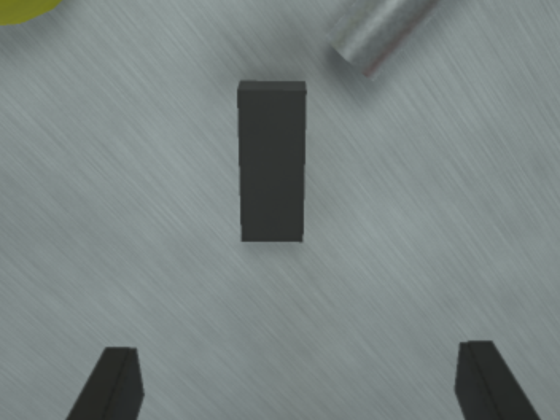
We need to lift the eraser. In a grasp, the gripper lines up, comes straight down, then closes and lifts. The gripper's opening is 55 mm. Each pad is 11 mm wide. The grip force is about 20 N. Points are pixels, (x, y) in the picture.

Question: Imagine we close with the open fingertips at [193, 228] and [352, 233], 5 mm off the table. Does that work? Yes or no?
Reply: Yes
